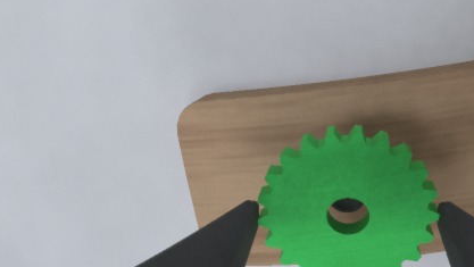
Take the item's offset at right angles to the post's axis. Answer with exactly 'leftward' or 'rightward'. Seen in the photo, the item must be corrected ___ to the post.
leftward

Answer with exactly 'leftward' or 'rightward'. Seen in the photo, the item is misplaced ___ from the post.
rightward

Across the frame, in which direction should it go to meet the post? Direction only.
left

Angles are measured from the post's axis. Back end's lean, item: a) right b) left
a
